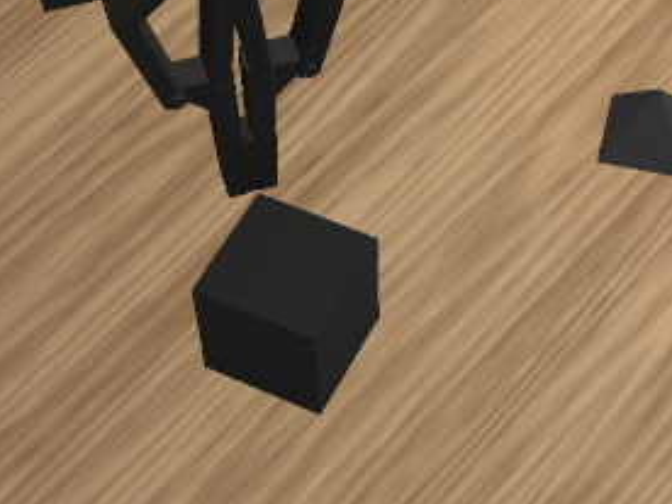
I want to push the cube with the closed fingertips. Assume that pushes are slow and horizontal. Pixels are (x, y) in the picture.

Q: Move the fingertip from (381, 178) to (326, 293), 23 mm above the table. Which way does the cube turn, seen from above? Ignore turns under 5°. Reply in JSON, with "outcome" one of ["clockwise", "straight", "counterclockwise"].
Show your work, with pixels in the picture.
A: In the picture, it goes mostly down.
The center of mass is at (289, 304).
The push's line passes right of the center of mass.
Pushing down, right of the center of mass, turns it clockwise.
Answer: {"outcome": "clockwise"}
